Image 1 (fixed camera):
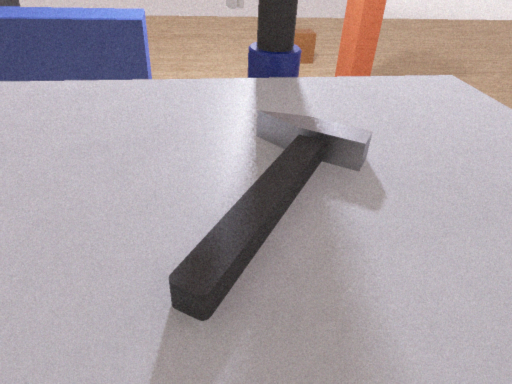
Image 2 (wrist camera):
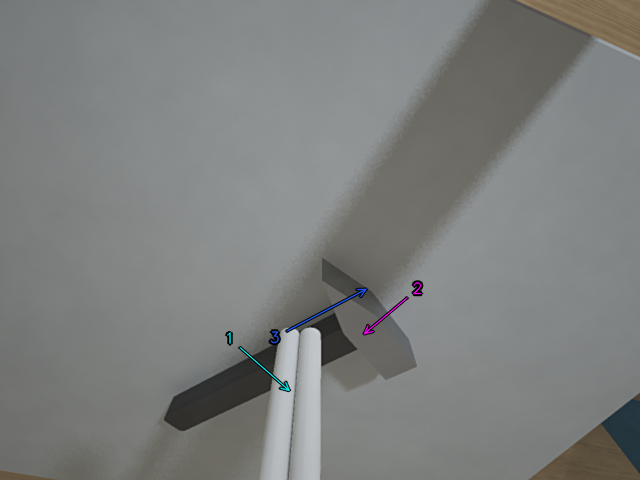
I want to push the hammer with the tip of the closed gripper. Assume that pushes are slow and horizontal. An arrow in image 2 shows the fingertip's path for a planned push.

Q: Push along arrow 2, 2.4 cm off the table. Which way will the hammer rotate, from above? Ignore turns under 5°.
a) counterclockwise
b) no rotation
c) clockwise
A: b
